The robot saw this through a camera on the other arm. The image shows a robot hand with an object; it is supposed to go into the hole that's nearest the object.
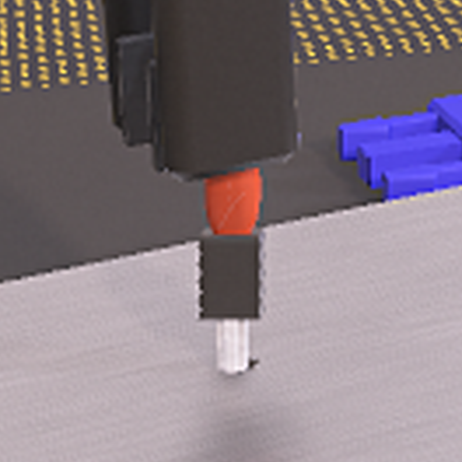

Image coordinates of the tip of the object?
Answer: [232, 368]
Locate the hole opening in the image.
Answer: [242, 363]
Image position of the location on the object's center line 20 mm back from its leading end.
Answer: [232, 219]
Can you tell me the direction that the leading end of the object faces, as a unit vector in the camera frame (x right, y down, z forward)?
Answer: [0.01, 0.97, 0.24]
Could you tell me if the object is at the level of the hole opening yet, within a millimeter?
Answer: Yes
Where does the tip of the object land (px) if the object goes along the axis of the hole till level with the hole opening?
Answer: [232, 372]
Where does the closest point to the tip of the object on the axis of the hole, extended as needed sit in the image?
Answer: [242, 360]
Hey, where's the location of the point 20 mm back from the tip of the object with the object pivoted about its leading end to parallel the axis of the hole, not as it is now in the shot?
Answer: [222, 228]
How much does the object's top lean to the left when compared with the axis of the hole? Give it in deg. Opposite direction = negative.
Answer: -4
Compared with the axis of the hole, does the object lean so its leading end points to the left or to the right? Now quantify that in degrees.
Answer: Left, 4 deg
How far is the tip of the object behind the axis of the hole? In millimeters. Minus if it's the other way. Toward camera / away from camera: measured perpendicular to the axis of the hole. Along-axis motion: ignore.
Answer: -2.5
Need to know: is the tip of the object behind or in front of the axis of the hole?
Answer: In front
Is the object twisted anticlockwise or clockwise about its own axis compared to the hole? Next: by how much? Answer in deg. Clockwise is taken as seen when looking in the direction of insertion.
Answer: Unclear from this view: somewhere between 54 deg clockwise and 5 deg anticlockwise. I'd look again from closer, or from another side.
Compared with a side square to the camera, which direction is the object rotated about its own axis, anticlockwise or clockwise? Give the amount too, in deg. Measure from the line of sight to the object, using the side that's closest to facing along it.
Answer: Hard to tell from this view: probably between 22 deg clockwise and 37 deg anticlockwise. A closer look or another angle would help.
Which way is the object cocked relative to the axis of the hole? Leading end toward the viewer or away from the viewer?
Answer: Toward
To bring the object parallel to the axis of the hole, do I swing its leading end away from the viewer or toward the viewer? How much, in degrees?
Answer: Away, 12 deg
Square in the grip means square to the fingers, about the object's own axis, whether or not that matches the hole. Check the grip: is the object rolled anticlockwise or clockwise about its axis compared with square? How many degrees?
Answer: Hard to tell from this view: probably between 46 deg clockwise and 13 deg anticlockwise. I'd look again from closer, or from another side.
